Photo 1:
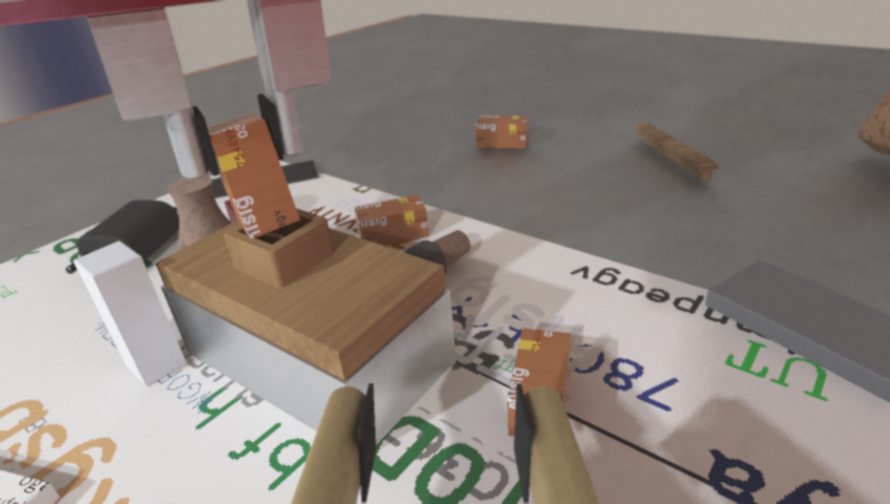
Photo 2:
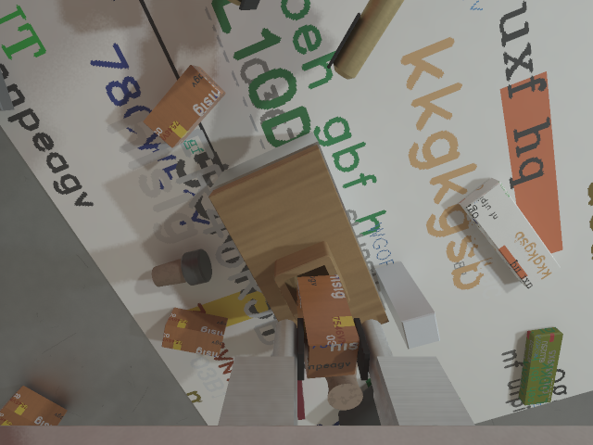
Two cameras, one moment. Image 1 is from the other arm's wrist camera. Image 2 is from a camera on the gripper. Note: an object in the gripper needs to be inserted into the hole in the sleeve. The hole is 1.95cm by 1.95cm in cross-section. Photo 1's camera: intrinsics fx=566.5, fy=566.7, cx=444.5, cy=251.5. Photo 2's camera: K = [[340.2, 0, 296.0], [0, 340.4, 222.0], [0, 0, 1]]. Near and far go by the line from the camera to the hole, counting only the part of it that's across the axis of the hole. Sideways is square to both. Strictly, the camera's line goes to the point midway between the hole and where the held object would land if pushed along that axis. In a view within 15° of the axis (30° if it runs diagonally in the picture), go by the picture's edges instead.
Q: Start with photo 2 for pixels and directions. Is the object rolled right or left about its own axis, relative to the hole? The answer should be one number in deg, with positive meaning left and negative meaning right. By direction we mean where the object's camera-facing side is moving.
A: -24
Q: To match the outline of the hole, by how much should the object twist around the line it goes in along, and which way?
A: Anticlockwise, 24°.
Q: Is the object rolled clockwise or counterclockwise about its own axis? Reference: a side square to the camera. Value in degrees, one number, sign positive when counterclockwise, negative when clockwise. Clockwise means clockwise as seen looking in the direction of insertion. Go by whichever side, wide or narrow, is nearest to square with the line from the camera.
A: -12
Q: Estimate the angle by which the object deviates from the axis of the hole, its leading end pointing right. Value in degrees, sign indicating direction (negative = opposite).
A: -3
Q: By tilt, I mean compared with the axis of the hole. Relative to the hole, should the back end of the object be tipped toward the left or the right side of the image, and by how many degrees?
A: Toward the left side, 3 degrees
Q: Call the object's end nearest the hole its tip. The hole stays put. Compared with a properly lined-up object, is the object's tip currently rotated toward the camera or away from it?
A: The tip is rotated 9° toward the camera.
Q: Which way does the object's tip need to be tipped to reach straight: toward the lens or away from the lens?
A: Away from the lens, by 9°.
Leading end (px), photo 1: (270, 223)
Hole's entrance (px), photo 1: (275, 225)
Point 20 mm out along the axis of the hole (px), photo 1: (262, 175)
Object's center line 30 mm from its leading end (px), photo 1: (239, 143)
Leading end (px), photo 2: (316, 291)
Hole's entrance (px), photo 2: (312, 290)
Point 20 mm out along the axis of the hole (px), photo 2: (316, 318)
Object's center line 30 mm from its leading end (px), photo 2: (329, 345)
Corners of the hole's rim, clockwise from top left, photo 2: (283, 280), (324, 264), (340, 299), (301, 314)
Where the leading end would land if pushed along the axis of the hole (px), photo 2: (316, 288)
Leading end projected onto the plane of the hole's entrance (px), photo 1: (271, 227)
